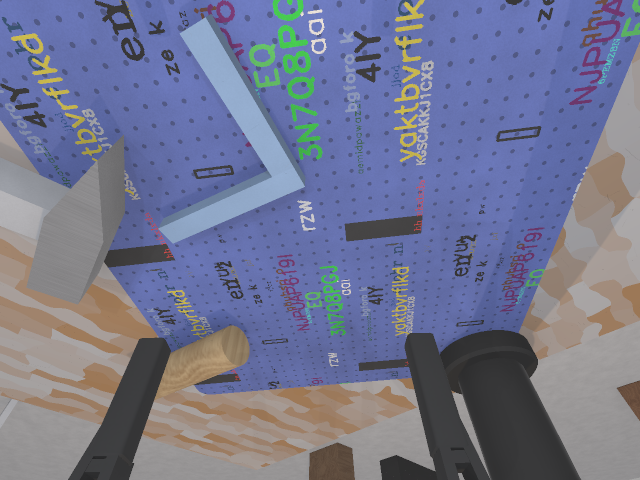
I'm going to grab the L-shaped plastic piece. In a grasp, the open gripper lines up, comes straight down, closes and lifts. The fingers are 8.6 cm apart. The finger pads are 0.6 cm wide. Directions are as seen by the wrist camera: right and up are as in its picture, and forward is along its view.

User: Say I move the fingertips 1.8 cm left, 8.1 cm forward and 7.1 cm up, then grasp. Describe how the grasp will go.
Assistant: It's held firmly, and lifts cleanly.

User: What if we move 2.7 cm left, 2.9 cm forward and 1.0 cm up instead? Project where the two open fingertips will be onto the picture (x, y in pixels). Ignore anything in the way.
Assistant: [137, 302] and [329, 299]

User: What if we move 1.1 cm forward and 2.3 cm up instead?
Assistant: [181, 277] and [398, 274]

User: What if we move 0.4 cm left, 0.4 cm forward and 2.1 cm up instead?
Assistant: [162, 285] and [392, 282]

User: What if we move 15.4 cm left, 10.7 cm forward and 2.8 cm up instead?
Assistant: [11, 254] and [139, 252]

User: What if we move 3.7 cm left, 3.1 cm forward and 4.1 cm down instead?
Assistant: [116, 415] and [306, 411]

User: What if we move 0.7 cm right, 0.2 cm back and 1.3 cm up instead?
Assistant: [187, 310] and [427, 306]
